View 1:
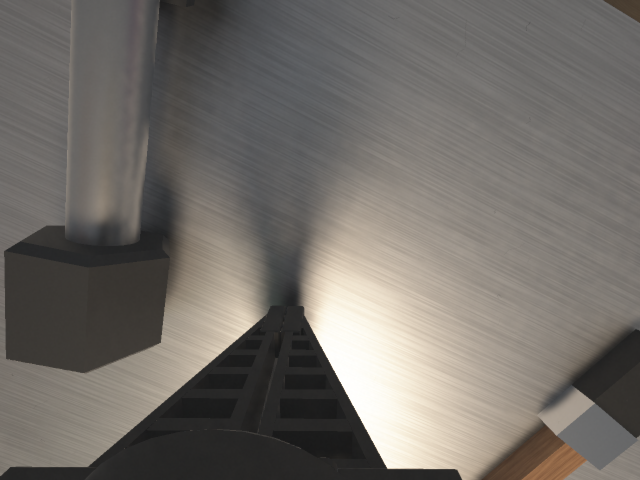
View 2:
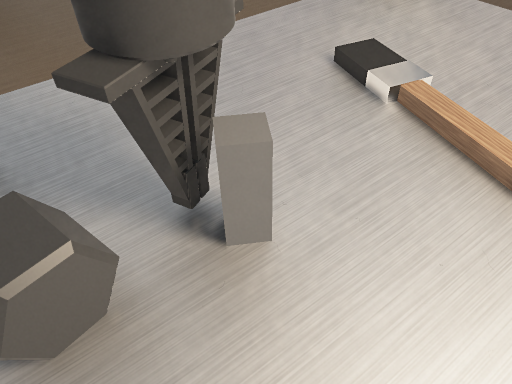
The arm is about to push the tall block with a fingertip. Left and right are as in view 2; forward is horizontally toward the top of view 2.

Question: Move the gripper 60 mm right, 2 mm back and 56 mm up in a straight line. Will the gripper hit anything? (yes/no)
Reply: yes
